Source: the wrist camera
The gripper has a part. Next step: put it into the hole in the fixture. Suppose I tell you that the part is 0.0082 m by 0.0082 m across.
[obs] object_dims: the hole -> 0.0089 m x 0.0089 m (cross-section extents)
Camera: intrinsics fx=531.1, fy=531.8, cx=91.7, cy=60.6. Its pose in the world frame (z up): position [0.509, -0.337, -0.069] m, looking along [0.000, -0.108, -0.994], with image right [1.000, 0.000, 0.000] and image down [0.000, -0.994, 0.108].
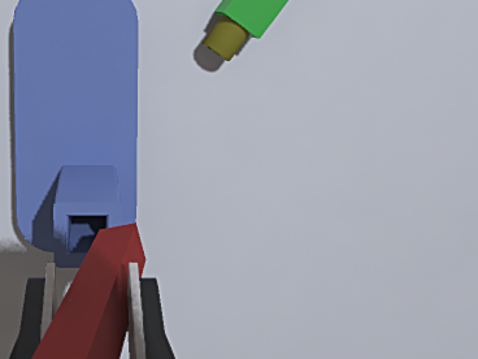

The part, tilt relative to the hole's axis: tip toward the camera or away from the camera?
Away

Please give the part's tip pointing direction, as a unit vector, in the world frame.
[0.21, -0.04, -0.98]

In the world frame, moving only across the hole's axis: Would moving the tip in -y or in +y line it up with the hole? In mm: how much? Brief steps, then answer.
Move right ≈ -7.6 mm, along [1.00, 0.05, 0.00]
Move away from the camera ≈ 0.7 mm, along [0.05, -1.00, 0.00]
y: -7.6 × 0.05 + 0.7 × -1.0 = -1.1 mm
So: -y, 1.1 mm

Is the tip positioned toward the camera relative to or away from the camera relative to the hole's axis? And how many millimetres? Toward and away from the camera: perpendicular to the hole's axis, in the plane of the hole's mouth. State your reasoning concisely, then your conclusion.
Tip at (122, 244), hole at (87, 235)
Gap along the axis ≈ 7.0 mm
Pushed straight in, it lands at (121, 230)
Its miss has a component of 3.0 px toward the camera
Scale that way ≈ 4.21 px/mm
Offset = 3.0 / 4.21 = 0.7 mm
So: Toward, 0.7 mm

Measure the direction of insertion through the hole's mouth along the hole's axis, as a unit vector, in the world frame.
[0.00, 0.00, -1.00]

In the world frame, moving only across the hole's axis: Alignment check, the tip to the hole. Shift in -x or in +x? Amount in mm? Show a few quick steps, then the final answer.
Move right ≈ -7.6 mm, along [1.00, 0.05, 0.00]
Move away from the camera ≈ 0.7 mm, along [0.05, -1.00, 0.00]
x: -7.6 × 1.0 + 0.7 × 0.05 = -7.6 mm
So: -x, 7.6 mm

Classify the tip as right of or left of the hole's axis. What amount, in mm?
Right, 7.6 mm

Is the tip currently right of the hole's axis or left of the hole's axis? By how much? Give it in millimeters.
Right, 7.6 mm

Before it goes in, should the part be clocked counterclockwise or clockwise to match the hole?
clockwise

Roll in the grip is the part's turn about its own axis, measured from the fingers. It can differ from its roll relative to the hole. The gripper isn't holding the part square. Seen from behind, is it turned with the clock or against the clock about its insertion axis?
It's turned against the clock.

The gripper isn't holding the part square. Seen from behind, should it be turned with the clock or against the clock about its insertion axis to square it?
It should be turned with the clock.
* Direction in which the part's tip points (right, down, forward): [0.21, -0.07, 0.97]
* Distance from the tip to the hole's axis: 7.7 mm
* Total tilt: 13°
